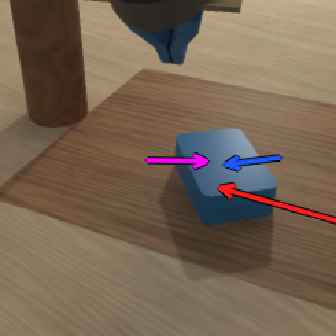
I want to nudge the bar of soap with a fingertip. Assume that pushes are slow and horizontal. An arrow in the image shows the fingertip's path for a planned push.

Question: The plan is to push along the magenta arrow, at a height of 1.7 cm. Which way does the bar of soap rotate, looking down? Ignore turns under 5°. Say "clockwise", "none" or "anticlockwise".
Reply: clockwise
